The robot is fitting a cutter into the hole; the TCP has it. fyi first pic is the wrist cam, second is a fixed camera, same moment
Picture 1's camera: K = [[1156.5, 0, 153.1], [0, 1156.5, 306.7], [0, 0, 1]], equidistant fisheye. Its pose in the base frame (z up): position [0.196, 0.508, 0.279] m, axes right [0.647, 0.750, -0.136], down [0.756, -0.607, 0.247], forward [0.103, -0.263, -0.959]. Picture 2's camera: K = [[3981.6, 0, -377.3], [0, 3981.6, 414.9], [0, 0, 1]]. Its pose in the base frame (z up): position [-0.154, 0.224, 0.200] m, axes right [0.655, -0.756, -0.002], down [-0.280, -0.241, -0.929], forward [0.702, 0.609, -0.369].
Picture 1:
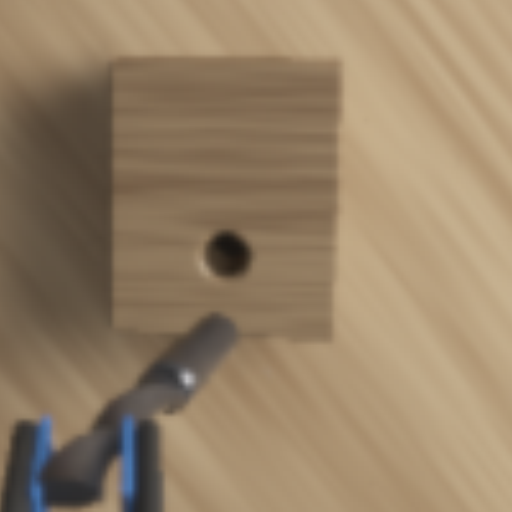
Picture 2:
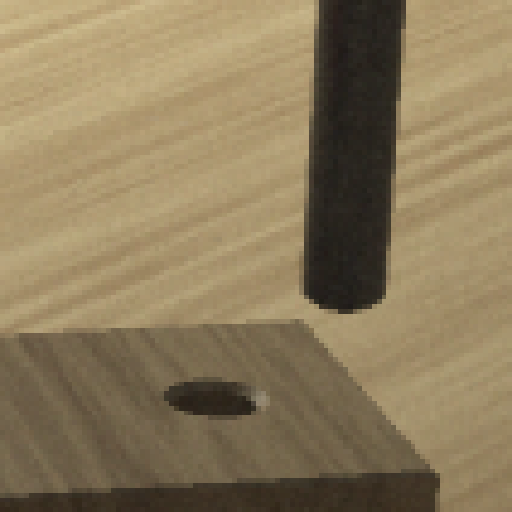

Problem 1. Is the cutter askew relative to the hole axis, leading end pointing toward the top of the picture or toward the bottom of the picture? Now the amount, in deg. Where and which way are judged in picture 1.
down, 3 degrees
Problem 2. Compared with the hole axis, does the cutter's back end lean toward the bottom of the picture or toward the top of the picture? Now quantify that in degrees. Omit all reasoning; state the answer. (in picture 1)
up, 3 degrees
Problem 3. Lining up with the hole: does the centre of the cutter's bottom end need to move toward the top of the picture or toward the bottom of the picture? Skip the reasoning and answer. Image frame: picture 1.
up
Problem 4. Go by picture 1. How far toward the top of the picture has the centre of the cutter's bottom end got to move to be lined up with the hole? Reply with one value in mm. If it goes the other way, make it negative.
14.7
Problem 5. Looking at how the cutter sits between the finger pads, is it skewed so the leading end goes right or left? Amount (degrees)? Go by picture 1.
right, 15 degrees
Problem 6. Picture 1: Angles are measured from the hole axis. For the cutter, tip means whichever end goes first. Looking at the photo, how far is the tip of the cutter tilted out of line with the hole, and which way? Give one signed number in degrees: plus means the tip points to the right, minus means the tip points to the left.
7°
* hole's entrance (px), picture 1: [224, 256]
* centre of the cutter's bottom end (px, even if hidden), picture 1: [216, 334]
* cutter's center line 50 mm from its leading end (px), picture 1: [158, 395]
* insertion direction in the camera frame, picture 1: [0.14, -0.25, 0.96]
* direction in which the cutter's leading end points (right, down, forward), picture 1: [0.26, -0.19, 0.95]
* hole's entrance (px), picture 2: [215, 398]
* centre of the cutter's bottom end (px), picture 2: [343, 297]
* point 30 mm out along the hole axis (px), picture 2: [229, 157]
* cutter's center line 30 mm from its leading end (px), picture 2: [357, 64]
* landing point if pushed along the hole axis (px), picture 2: [336, 393]
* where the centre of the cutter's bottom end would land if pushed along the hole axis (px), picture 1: [221, 320]
